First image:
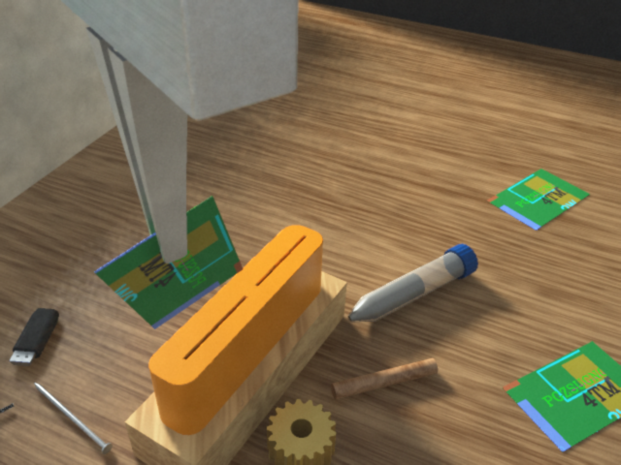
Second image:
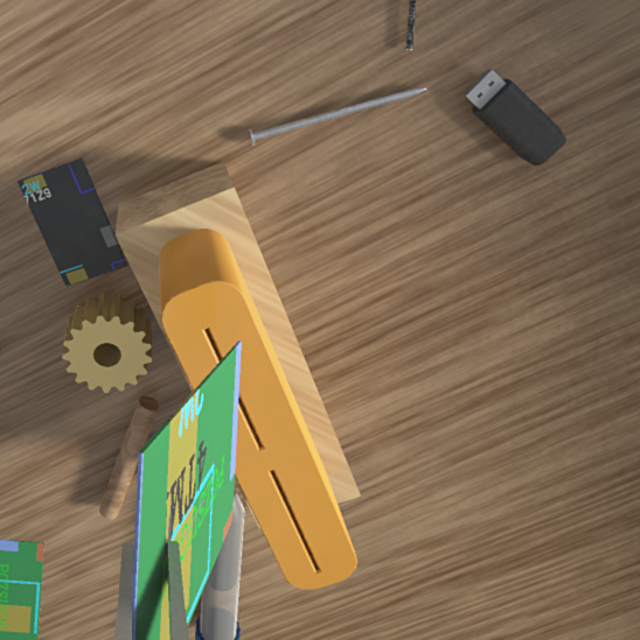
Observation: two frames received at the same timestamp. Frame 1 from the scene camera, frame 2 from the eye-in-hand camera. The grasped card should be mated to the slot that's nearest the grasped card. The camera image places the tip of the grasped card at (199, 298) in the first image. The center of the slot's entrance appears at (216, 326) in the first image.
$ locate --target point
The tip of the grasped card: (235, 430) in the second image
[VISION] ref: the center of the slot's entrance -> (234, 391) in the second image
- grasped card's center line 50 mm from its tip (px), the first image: (176, 265)
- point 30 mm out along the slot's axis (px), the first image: (213, 288)
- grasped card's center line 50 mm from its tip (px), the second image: (190, 509)
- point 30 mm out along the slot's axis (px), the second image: (247, 453)
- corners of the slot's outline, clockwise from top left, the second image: (205, 332), (209, 331), (262, 446), (258, 447)
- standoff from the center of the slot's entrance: 31.9 mm
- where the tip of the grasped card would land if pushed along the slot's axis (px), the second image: (223, 367)
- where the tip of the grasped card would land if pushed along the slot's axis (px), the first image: (204, 339)
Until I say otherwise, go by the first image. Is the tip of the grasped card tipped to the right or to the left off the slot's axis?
right
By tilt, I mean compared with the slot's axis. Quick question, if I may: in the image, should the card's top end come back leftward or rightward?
It should come back 8.9° rightward.
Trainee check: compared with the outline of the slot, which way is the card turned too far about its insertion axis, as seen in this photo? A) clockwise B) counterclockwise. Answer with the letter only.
A
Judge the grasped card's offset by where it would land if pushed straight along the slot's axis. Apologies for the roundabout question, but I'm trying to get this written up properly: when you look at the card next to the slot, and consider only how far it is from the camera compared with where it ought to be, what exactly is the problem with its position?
It's too close to the camera
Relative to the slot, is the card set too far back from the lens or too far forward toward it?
Too far forward toward the lens, 8.2 mm.
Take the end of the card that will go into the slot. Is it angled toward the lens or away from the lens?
Away from the lens
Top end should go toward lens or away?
away
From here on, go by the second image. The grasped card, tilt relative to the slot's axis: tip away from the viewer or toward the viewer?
away
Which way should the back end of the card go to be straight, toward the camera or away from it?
Away from the camera, by 23.1°.
